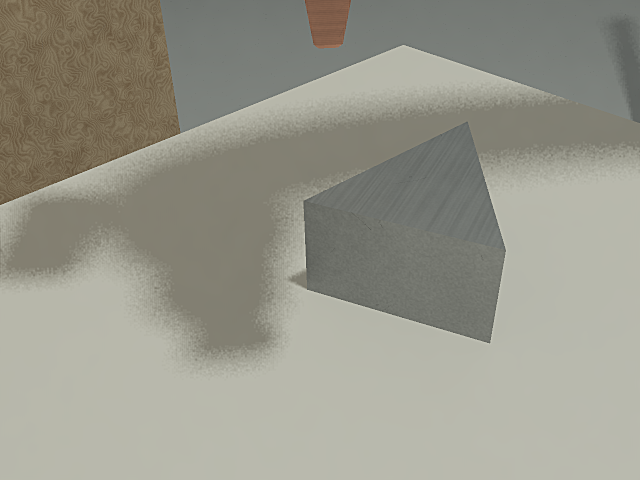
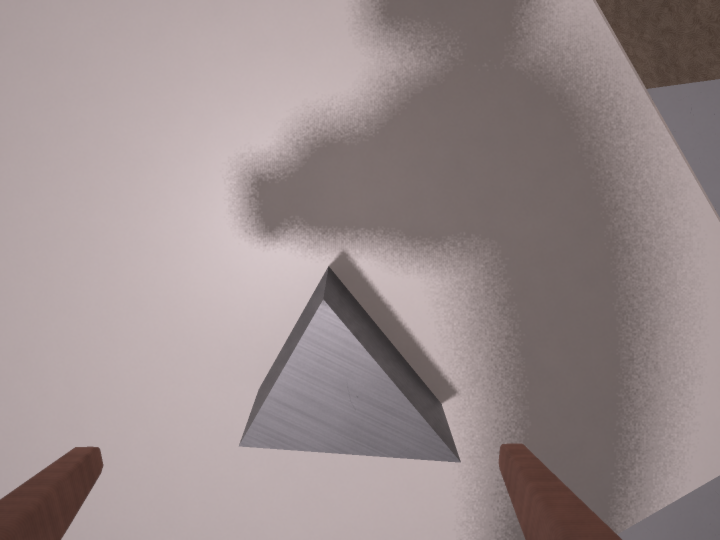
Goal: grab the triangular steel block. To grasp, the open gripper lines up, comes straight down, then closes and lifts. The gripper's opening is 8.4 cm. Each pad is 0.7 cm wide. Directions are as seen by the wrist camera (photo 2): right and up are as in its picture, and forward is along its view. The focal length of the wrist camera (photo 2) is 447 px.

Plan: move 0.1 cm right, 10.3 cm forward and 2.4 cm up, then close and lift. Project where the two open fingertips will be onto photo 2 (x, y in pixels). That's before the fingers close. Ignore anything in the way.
(239, 304) and (429, 304)

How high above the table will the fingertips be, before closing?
1.0 cm

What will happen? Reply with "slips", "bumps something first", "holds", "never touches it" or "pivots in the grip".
slips

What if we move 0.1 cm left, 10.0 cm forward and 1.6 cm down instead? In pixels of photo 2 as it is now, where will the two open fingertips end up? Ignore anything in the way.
(233, 396) and (425, 395)

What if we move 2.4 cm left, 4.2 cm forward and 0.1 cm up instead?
(103, 397) and (379, 395)
